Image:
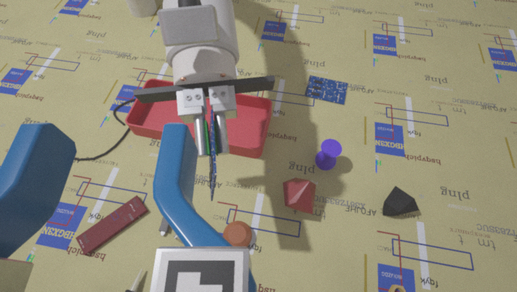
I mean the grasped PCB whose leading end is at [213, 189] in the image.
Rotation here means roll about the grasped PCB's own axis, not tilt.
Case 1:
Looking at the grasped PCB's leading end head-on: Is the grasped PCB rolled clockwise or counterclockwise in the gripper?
Clockwise
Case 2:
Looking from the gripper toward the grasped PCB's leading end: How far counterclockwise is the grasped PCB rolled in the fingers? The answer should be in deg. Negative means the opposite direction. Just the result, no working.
11.9
